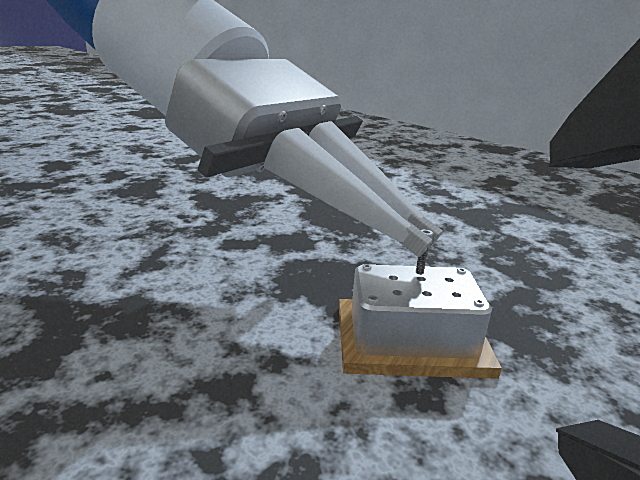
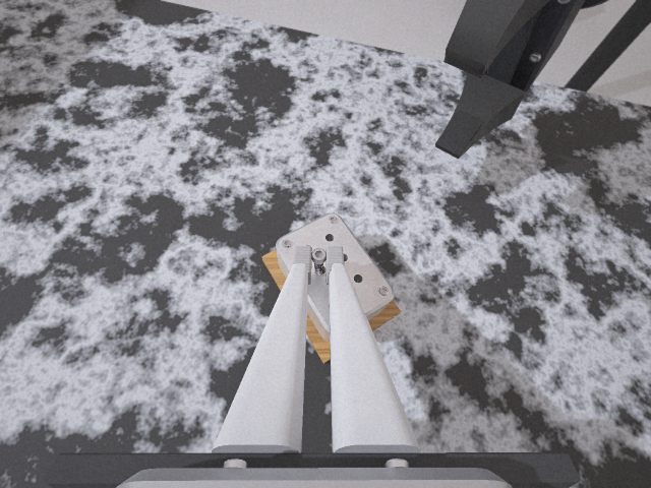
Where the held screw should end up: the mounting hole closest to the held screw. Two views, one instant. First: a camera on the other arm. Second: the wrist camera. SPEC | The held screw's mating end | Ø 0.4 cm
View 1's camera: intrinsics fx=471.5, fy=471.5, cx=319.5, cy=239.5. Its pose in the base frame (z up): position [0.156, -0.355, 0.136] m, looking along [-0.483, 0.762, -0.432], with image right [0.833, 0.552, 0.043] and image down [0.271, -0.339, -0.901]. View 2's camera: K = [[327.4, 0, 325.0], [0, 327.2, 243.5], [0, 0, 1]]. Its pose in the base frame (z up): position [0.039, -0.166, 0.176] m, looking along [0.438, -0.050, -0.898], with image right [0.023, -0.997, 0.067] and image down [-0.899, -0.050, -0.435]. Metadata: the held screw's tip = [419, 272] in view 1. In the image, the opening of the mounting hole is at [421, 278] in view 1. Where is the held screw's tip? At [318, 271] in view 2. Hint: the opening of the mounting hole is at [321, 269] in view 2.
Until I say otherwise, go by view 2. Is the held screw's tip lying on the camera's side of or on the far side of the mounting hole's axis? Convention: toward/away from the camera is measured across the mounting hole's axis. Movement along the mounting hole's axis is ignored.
Camera's side
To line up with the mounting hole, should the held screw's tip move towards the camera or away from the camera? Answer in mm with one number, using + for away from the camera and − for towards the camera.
+1.8
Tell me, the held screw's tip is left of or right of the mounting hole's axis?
Left
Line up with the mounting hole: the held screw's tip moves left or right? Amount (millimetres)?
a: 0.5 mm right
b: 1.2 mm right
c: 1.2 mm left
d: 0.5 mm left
b
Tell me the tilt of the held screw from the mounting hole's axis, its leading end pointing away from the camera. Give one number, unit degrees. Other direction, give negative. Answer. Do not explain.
0
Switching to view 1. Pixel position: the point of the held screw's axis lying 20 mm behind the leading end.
[426, 232]
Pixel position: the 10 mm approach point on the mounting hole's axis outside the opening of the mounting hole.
[424, 259]
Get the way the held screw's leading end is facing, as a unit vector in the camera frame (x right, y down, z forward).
[-0.07, 0.92, 0.40]
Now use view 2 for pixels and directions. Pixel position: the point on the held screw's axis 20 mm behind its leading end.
[318, 254]
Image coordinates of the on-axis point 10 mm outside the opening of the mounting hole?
[322, 261]
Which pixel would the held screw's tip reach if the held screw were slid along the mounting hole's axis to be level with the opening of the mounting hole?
[318, 273]
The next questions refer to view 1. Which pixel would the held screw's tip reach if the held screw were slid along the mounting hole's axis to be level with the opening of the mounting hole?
[419, 276]
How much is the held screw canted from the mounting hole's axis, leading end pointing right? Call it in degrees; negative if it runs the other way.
-1
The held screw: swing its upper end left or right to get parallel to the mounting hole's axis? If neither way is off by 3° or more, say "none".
none
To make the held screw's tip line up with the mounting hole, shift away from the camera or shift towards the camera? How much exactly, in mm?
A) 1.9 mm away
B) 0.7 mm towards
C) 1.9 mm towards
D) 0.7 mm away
C
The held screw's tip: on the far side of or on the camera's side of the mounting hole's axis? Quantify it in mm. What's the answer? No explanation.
Far side, 1.9 mm
